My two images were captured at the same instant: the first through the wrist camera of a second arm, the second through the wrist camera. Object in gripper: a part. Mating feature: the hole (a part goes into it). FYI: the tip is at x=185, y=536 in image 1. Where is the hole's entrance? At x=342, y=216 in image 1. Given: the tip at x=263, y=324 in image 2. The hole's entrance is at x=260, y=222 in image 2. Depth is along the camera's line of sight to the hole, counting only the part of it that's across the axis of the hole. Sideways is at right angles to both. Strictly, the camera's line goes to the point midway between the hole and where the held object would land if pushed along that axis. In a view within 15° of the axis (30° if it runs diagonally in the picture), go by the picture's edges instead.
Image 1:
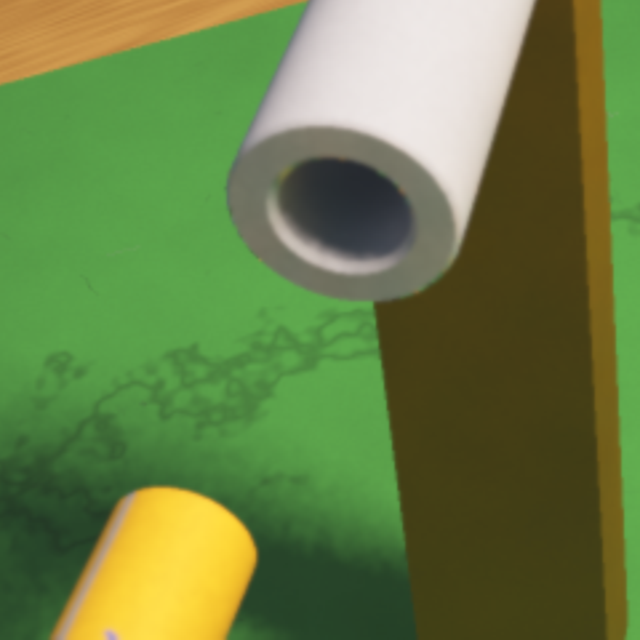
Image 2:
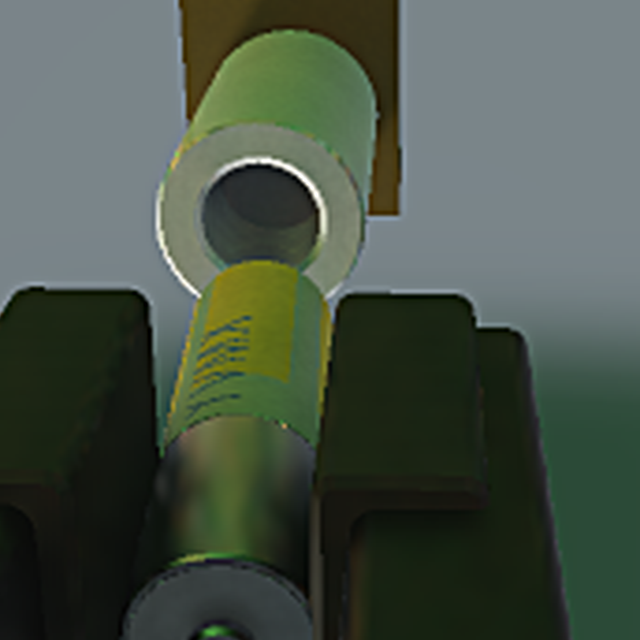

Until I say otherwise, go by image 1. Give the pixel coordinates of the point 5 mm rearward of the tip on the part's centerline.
x=158, y=596
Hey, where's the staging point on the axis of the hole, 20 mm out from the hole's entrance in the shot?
x=271, y=400
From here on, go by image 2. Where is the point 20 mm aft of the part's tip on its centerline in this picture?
x=248, y=439
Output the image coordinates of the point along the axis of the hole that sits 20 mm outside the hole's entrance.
x=237, y=298
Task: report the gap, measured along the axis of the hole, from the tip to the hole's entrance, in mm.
30.9
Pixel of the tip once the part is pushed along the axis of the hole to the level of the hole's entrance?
x=293, y=200
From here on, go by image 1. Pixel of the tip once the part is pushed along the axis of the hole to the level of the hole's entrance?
x=307, y=232
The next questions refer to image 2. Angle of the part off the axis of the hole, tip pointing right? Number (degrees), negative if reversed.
-2
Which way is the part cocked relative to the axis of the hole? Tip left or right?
left
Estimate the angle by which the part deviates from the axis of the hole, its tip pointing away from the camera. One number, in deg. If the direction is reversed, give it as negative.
1
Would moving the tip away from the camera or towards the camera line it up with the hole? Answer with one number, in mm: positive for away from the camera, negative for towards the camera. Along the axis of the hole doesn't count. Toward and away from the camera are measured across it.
3.0
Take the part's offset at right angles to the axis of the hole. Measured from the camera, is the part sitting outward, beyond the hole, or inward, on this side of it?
Inward
